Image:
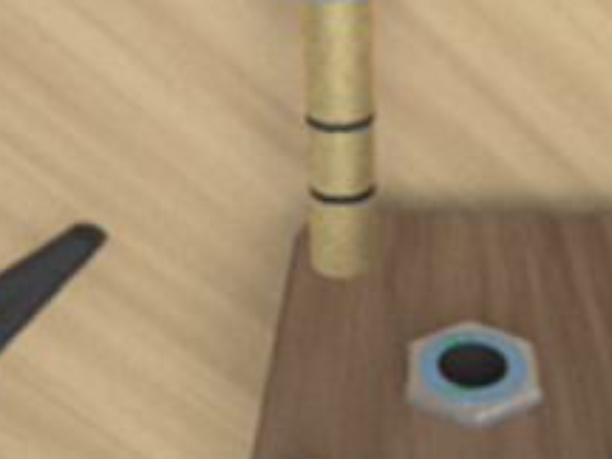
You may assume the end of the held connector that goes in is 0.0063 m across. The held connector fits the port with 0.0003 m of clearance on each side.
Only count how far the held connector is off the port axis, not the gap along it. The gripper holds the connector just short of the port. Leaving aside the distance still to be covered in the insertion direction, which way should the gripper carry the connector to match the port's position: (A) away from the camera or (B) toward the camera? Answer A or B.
B
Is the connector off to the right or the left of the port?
It's off to the left.
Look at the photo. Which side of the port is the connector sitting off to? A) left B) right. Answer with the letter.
A
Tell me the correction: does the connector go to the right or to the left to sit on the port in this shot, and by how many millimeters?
To the right, 13 millimeters
